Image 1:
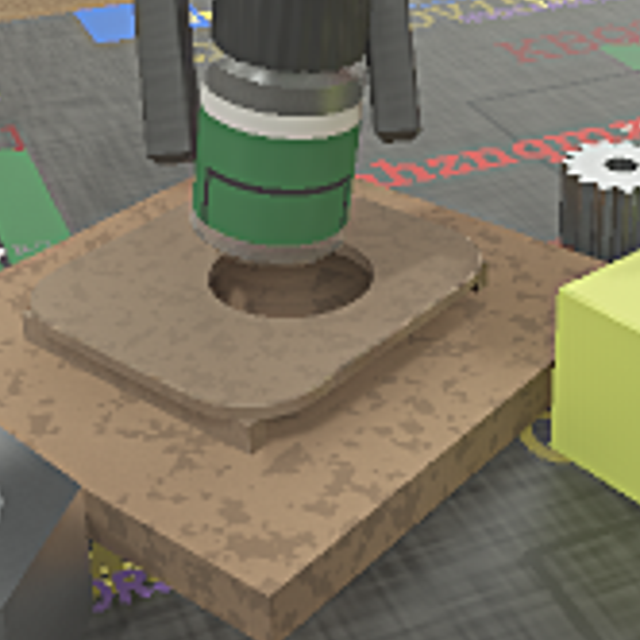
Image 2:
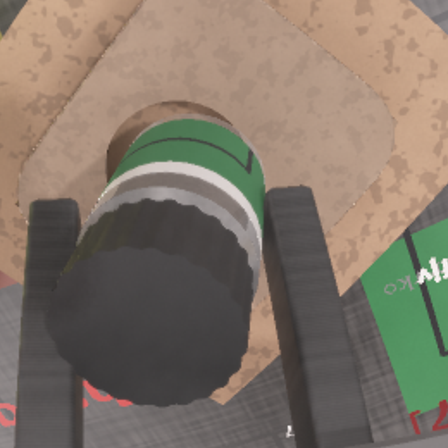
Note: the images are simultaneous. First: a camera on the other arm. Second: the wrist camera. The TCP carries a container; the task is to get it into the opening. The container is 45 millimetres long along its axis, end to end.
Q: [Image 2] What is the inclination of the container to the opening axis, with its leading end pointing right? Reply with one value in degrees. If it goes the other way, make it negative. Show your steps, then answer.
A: Leading end at (194, 177)
30 mm back along its center line: (166, 266)
If it were straight, that would be at (195, 267)
The difference has a component of 28.5 px left
At about 7.44 px/mm, that's 28.5 / 7.44 = 3.8 mm
Its rear end leans asin(3.8 / 30) = 7° that way, so its leading end points right
So: +7
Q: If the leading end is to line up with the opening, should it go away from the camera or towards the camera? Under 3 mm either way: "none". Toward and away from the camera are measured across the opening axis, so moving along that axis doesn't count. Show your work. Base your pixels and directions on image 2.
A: Image 2: leading end at (194, 177), opening at (177, 169)
Image 1: leading end at (268, 234), opening at (290, 274)
Let g be the gap along the axis, d the offset away from image 2's camera, and s the offset to the right in image 2
s ≈ 3.2 mm
In image 2 it looks 1.2 mm out along the axis: 0.4 g + 0.92 d - 0.03 s = 1.2
In image 1 it looks 6.4 mm out along the axis: 0.87 g + 0.49 d + 0.05 s = 6.4
Solving: g = 8.4 mm, d = -2.3 mm
So: none
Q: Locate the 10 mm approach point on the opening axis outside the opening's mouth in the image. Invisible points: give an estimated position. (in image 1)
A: (288, 220)
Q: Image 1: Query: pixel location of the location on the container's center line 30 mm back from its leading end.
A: (286, 61)
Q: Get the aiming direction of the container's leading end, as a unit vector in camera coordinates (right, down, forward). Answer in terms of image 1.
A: [-0.11, 0.91, 0.40]
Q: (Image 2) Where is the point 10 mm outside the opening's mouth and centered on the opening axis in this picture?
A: (175, 192)
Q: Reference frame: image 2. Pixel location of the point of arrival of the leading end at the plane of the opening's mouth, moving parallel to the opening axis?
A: (194, 158)
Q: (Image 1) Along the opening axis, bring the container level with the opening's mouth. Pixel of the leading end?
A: (269, 281)
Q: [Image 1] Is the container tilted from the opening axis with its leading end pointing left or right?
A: left
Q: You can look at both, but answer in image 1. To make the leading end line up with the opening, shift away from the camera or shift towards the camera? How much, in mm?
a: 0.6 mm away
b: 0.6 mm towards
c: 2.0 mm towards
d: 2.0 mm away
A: d
